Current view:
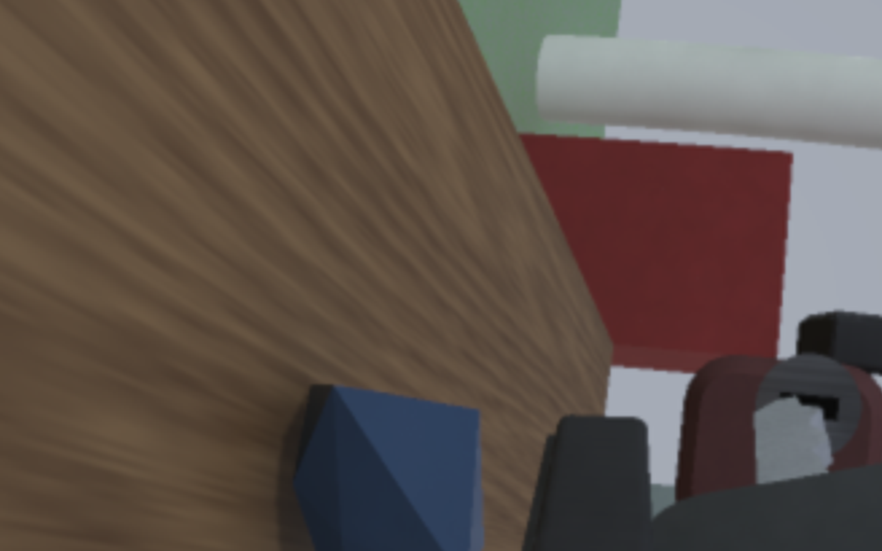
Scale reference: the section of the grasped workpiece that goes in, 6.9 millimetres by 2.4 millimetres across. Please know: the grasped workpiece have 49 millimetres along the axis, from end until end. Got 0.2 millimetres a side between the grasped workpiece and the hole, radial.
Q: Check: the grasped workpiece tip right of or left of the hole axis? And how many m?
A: 0.0021 m left

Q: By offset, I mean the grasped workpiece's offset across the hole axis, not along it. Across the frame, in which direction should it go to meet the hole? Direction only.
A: right

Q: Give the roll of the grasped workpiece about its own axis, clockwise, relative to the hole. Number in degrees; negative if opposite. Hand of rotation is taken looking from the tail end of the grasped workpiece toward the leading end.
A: -15

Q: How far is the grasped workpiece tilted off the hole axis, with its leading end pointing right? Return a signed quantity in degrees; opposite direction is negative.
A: -3

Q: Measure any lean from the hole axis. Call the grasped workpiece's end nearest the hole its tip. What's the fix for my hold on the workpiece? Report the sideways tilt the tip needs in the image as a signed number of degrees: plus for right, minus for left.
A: 3°

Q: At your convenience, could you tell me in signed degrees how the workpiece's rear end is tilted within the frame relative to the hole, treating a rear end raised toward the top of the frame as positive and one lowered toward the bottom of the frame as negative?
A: -18°

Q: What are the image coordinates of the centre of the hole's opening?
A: (808, 406)

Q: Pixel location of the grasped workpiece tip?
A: (788, 409)

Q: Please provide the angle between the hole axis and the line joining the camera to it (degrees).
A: 0

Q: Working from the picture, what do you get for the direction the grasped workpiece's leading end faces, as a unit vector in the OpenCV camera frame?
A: [0.11, -0.24, 0.97]

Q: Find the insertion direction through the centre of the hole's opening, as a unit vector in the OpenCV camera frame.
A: [0.18, 0.07, 0.98]

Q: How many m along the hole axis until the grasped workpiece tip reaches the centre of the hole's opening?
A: Can't tell exactly from nearly end-on: about 0.0180 to 0.0330 m. A look from the side would help.

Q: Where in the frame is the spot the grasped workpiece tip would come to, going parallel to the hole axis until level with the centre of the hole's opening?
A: (791, 408)
